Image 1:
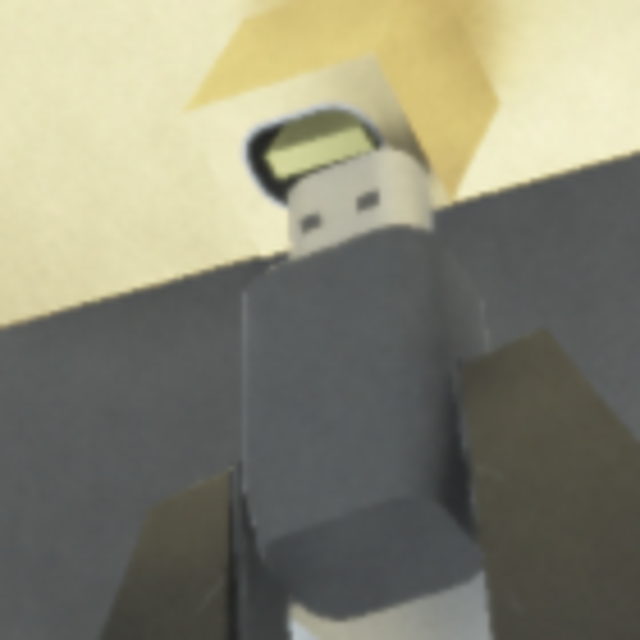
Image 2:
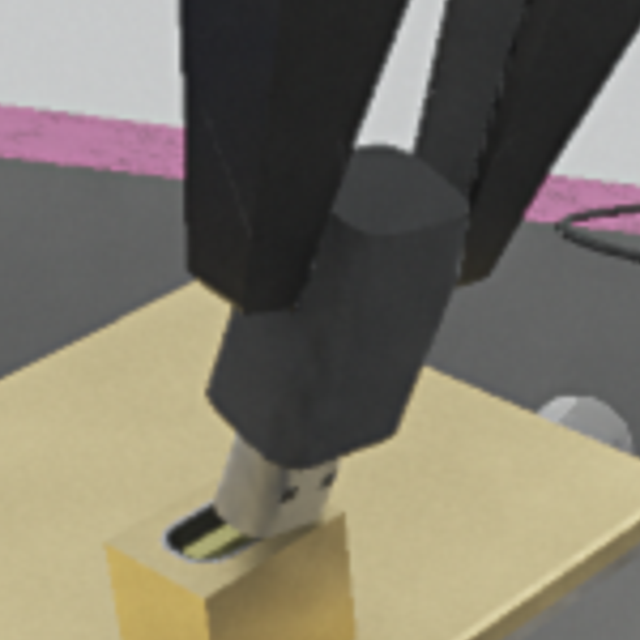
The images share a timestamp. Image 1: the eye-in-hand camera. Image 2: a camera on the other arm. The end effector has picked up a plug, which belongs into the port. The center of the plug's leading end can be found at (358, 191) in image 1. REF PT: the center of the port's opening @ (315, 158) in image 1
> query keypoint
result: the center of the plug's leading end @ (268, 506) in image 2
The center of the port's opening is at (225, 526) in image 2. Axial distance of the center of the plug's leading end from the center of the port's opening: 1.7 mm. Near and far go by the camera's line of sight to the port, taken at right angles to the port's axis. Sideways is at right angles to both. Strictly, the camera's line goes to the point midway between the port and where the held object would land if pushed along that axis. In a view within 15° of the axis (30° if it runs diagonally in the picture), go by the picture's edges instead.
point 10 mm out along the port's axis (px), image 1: (272, 234)
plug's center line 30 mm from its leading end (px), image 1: (371, 520)
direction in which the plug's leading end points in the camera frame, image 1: [-0.02, -0.80, 0.60]
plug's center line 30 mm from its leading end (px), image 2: (369, 222)
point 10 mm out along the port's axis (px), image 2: (212, 428)
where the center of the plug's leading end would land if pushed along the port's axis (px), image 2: (270, 522)
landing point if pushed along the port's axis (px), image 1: (365, 178)

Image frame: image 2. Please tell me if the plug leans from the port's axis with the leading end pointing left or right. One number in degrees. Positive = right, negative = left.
-20

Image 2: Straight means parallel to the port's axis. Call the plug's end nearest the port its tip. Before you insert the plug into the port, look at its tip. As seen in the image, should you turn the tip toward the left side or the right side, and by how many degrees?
The right side, 20 degrees

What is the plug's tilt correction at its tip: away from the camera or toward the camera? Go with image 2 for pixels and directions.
The tip needs 8° toward the camera.

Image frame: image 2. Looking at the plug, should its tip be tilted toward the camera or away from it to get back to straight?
toward

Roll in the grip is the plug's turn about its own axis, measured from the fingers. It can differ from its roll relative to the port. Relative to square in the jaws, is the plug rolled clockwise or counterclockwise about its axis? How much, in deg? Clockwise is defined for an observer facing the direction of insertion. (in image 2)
counterclockwise, 1 degree

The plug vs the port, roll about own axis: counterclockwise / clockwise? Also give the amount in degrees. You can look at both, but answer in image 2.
clockwise, 2 degrees

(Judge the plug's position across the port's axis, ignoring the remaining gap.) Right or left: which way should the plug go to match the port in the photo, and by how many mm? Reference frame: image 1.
Left, 3.9 mm

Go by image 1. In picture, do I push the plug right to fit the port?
No
